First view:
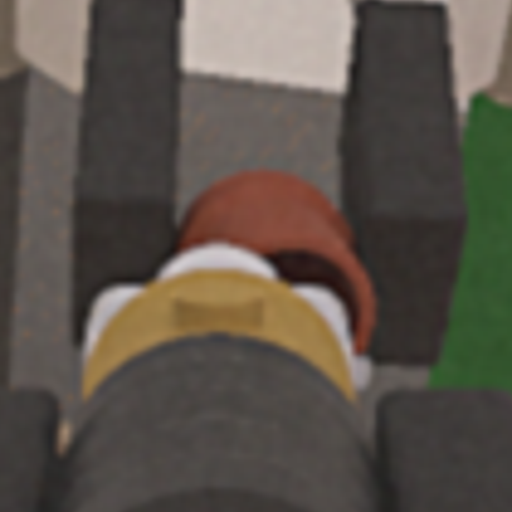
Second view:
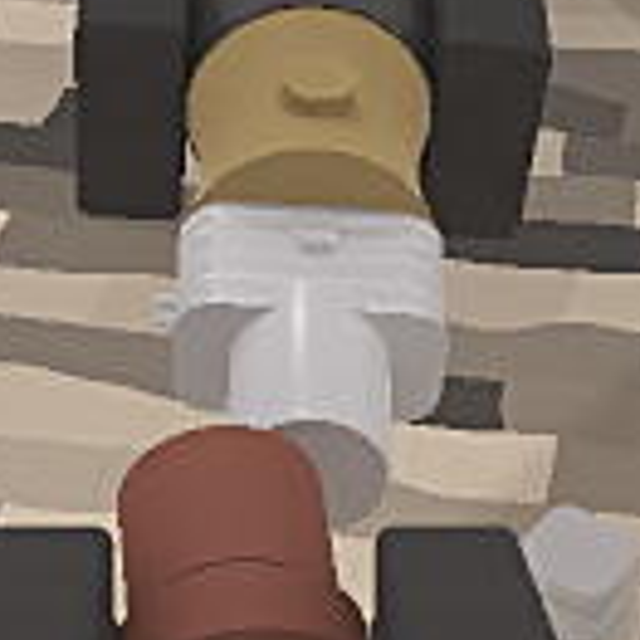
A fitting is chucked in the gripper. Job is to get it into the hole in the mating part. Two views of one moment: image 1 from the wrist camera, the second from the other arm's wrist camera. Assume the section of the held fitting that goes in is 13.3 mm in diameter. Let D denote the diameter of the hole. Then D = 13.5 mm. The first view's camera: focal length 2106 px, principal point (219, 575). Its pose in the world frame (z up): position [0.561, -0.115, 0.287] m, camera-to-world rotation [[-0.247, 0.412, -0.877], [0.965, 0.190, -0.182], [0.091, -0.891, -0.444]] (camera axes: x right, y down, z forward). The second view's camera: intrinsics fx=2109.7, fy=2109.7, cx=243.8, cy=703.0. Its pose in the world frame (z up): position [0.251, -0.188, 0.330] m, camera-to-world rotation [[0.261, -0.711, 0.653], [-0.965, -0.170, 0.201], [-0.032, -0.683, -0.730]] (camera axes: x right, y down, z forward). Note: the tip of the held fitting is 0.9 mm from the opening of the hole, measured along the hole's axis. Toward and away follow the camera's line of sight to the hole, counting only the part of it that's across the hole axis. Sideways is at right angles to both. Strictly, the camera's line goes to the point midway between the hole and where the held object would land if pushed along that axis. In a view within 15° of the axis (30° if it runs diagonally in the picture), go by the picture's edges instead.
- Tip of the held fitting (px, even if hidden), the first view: (218, 313)
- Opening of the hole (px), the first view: (291, 316)
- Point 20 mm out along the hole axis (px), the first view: (326, 378)
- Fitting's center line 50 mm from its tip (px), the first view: (217, 495)
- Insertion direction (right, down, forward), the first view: [-0.12, -0.39, 0.92]
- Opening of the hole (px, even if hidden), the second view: (218, 496)
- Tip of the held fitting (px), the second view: (309, 478)
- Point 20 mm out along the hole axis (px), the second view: (196, 328)
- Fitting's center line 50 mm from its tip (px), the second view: (308, 101)
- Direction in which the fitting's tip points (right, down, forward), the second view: [-0.02, 0.78, -0.63]
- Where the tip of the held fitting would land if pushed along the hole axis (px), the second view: (310, 486)
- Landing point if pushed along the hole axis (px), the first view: (216, 310)
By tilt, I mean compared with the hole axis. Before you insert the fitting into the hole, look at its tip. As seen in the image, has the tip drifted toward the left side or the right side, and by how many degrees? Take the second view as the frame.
The left side, 7 degrees
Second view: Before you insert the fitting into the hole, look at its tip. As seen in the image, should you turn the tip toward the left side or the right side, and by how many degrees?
The right side, 7 degrees
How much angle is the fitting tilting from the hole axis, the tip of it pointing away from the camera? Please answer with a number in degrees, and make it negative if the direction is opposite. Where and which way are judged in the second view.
-1
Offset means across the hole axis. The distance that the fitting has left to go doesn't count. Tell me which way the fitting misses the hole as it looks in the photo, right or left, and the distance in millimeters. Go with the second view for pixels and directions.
Right, 7.3 millimeters
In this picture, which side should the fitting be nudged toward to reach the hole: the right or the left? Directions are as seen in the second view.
It should be nudged toward the left.
